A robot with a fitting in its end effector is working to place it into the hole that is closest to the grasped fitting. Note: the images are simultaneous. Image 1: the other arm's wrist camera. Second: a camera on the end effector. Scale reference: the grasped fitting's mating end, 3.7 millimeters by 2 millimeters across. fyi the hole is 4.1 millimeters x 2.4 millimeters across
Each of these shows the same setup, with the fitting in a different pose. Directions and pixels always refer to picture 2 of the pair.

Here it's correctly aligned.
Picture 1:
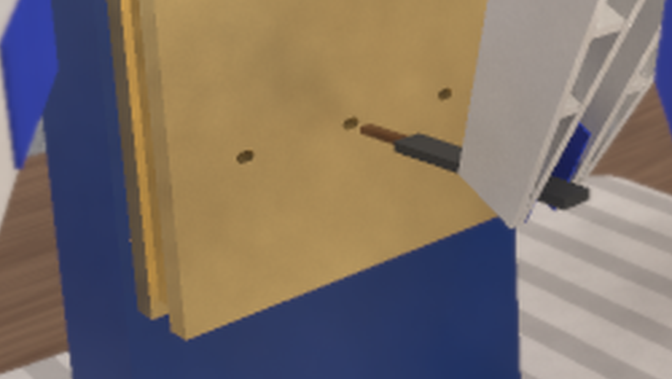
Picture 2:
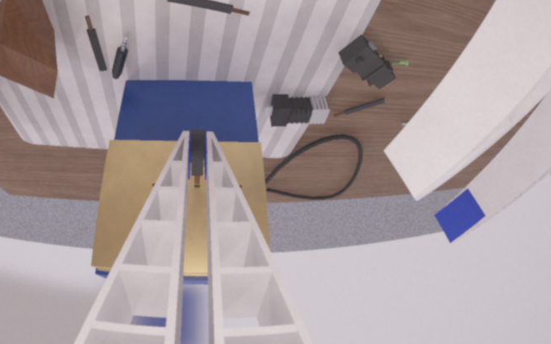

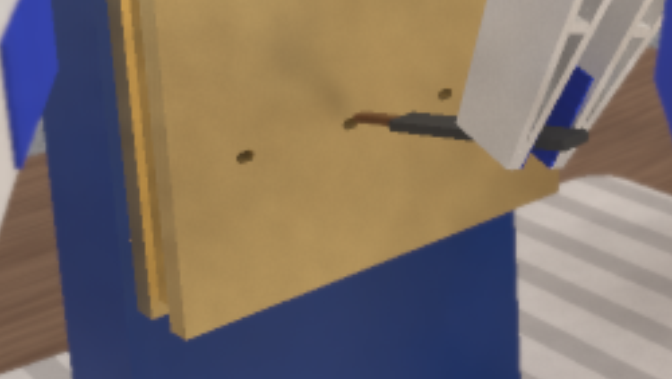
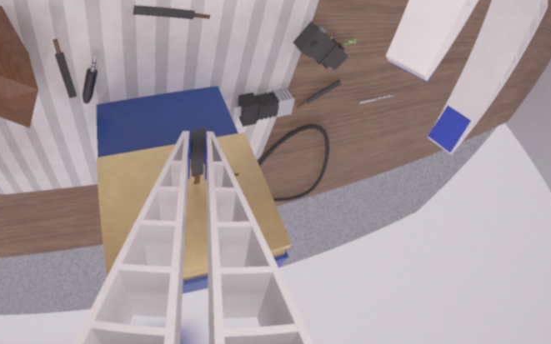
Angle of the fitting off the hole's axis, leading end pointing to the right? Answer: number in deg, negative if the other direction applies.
1

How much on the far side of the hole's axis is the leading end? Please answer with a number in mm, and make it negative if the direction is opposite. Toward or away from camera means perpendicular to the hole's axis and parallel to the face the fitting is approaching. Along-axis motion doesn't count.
-2.1

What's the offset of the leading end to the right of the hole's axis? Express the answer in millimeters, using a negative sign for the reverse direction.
0.6
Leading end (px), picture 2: (197, 182)
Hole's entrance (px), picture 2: (196, 182)

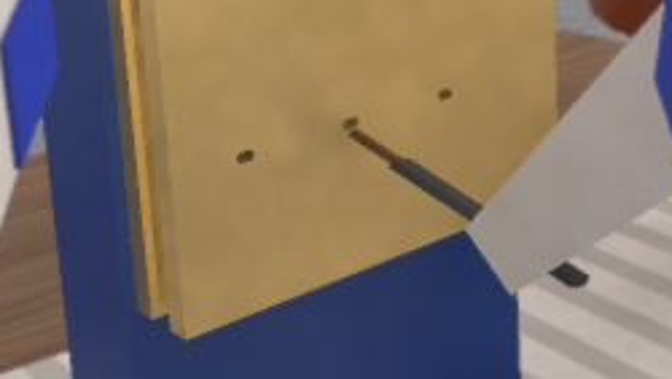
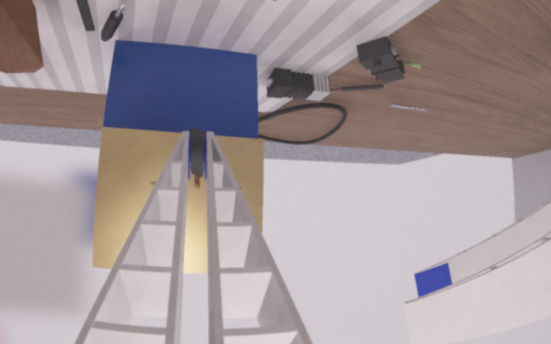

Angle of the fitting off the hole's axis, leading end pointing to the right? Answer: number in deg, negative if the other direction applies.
8

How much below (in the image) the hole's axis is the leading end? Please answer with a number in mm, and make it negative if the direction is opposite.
-2.0

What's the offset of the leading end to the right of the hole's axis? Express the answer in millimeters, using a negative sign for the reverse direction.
-0.1
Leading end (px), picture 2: (197, 182)
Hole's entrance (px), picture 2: (196, 186)
